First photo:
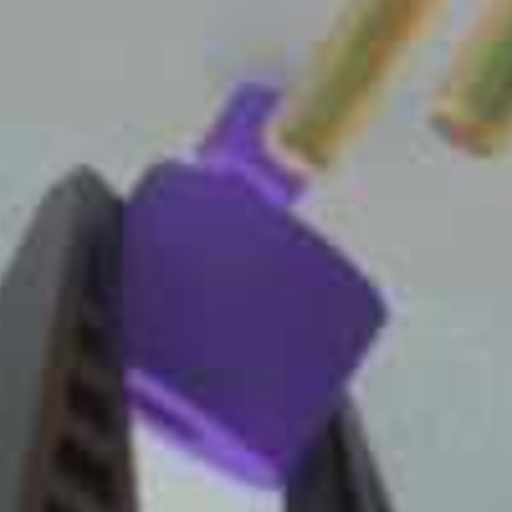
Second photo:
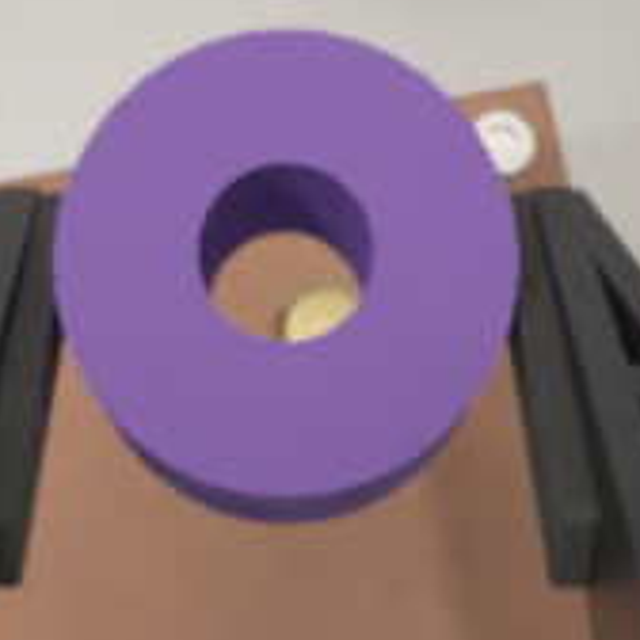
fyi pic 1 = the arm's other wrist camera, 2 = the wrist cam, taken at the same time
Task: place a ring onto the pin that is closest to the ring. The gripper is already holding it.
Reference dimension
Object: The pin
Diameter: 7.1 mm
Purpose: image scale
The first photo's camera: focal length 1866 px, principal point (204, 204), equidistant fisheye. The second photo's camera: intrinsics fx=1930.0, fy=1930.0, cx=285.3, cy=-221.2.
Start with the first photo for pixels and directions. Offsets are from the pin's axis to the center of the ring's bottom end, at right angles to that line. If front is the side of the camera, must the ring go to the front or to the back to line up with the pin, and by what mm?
To the front, 1 mm.
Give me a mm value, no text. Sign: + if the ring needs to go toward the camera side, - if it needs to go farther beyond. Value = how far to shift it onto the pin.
1
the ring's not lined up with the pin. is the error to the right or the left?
to the right
